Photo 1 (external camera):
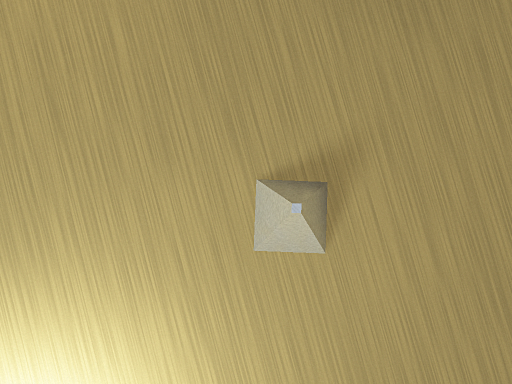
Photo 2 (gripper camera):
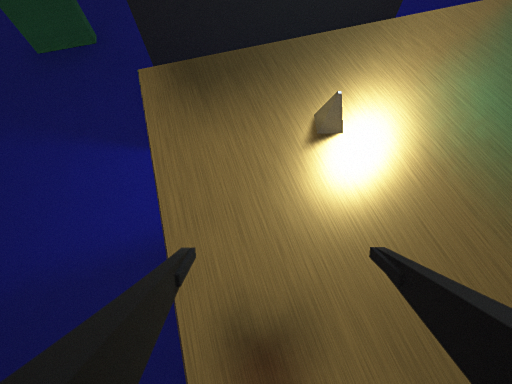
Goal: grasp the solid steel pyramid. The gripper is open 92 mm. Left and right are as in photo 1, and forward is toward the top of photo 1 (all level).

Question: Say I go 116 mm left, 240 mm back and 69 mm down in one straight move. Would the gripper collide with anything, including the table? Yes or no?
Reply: No
